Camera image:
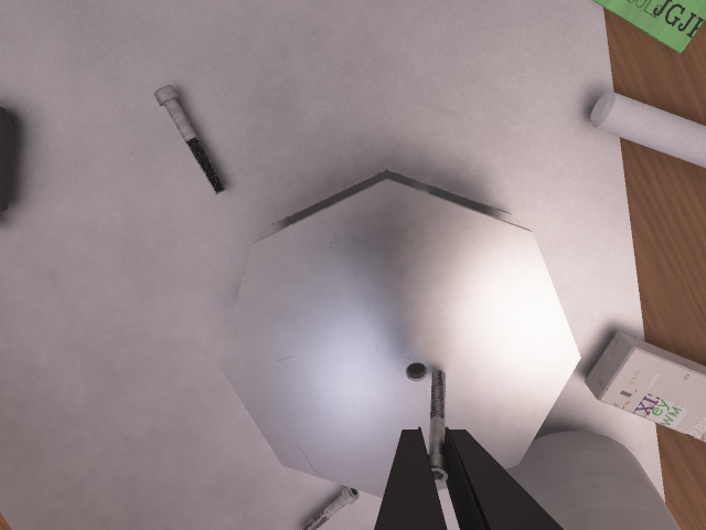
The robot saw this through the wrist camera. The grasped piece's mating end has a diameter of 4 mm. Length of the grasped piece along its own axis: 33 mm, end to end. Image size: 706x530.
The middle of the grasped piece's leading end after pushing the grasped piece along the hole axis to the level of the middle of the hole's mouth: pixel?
(438, 373)
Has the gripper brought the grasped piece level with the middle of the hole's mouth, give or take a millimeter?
Yes
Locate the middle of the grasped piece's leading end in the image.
(438, 374)
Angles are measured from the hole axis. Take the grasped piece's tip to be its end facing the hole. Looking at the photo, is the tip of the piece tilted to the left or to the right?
To the right.
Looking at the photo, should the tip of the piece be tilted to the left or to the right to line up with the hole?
To the left.
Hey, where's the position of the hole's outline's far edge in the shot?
(418, 379)
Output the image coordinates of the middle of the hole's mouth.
(416, 372)
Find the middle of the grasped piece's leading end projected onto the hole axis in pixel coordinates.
(416, 373)
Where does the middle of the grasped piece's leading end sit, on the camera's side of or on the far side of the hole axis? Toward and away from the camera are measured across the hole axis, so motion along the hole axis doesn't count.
Far side
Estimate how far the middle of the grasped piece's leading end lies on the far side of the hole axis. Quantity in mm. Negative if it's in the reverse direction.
1.4
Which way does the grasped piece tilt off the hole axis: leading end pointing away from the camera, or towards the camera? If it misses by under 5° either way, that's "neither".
Towards
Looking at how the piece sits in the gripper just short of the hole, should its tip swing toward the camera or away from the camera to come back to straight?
Its tip should swing 10.6° away from the camera.
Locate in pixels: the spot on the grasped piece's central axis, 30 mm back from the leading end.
(436, 463)
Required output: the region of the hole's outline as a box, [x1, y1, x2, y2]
[407, 364, 425, 379]
